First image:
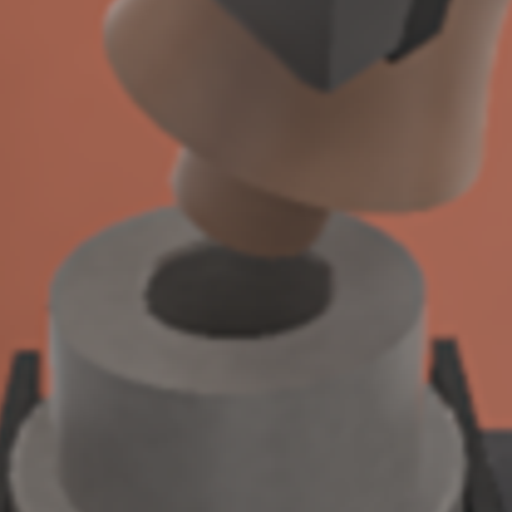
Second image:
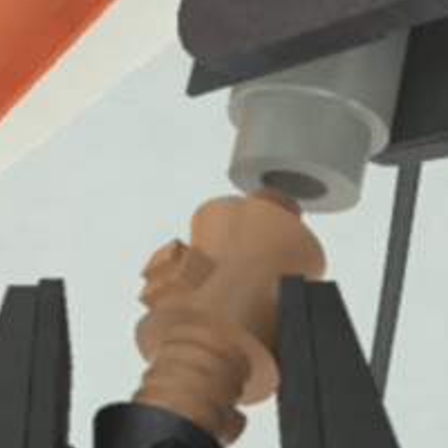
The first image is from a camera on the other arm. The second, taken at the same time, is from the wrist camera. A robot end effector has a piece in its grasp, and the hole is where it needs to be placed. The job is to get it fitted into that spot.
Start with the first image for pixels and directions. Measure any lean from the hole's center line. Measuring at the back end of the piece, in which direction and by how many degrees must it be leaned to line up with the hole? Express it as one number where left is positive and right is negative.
+19°
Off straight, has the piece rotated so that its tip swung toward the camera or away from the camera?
Away from the camera
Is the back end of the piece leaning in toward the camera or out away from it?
toward
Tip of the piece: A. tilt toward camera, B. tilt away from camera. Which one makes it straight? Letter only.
A
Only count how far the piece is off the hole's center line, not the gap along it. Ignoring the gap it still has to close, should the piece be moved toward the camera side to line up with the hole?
Yes
